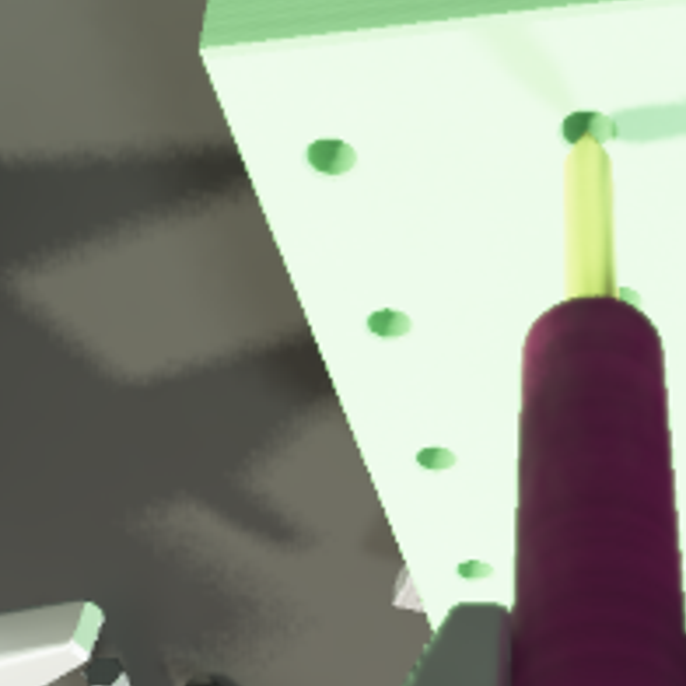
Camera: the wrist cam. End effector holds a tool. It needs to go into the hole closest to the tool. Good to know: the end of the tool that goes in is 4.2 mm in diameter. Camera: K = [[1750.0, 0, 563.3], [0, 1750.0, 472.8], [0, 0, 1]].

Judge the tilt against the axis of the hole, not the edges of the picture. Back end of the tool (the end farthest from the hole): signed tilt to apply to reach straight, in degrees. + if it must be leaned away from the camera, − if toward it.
18°

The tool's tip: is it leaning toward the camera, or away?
away
